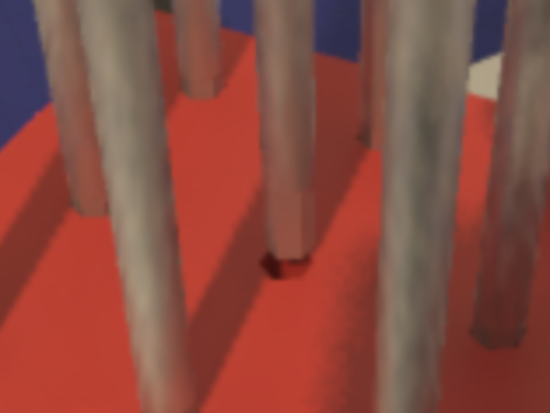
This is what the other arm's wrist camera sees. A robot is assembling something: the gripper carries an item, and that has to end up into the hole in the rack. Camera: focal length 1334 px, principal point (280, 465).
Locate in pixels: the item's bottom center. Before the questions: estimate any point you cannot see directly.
(289, 245)
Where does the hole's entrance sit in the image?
(286, 262)
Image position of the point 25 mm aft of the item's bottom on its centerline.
(285, 57)
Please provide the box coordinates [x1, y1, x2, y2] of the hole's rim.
[259, 245, 312, 279]
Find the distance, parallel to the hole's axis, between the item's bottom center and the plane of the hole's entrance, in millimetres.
1.7 mm
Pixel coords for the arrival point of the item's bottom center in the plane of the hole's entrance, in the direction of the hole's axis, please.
(290, 257)
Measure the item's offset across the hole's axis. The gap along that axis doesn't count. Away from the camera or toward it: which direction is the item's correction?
Toward the camera.
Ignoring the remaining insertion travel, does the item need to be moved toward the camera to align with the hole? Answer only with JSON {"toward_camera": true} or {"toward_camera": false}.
{"toward_camera": true}
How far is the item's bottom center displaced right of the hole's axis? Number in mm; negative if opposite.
0.5
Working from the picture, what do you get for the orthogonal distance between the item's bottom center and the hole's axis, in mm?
1.1 mm
